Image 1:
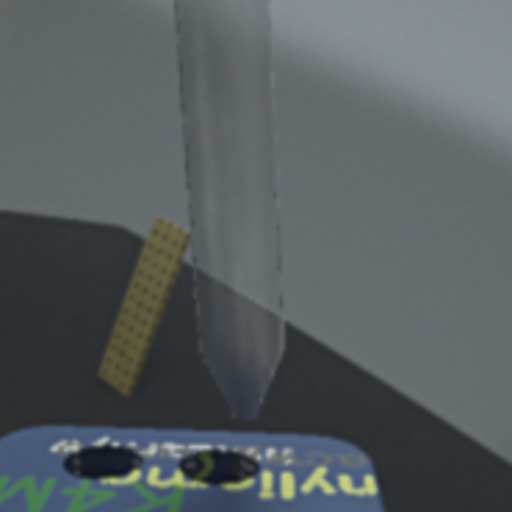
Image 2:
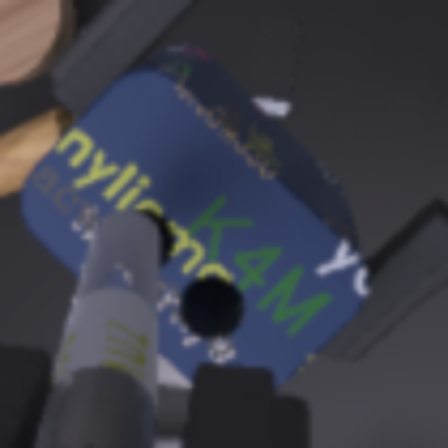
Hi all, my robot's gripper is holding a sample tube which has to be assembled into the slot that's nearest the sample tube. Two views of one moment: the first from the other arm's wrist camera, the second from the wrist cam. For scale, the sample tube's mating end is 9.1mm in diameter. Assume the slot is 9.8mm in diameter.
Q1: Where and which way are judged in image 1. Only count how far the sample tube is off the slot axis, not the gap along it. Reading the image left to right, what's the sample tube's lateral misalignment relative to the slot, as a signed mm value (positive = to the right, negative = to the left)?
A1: +3.0 mm

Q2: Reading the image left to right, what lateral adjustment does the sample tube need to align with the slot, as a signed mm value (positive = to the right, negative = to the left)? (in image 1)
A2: -3.0 mm

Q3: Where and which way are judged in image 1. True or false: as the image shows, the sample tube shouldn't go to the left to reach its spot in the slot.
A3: False

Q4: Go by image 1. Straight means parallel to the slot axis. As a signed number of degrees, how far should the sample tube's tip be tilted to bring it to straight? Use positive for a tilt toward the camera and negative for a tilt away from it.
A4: +4°

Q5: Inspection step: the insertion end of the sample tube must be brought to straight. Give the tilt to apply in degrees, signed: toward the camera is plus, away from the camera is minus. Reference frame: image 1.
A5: 4°

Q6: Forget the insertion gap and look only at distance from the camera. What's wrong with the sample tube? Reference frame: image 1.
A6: Too close to the camera.

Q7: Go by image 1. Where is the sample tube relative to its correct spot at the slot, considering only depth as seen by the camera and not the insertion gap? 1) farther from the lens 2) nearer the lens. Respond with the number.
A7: 2

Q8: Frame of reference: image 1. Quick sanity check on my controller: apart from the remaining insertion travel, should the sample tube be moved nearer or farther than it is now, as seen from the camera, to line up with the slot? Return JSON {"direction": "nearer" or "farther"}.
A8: {"direction": "farther"}

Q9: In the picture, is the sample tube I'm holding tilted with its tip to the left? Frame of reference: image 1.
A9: No

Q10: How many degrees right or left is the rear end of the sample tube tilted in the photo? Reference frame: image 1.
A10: 4° left.
